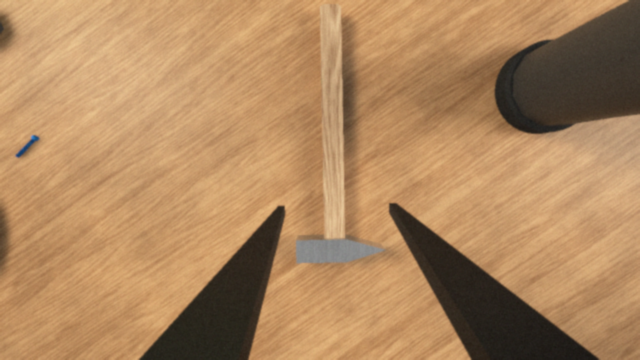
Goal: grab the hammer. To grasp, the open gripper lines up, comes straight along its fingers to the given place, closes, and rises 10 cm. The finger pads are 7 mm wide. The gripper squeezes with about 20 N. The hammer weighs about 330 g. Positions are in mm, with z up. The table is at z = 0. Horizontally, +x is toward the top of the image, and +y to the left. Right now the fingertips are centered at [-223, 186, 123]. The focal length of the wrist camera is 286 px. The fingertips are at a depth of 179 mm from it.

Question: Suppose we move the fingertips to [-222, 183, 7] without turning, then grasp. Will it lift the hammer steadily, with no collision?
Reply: Yes

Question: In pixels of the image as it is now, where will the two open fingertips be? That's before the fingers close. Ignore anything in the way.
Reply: [301, 192] and [364, 190]
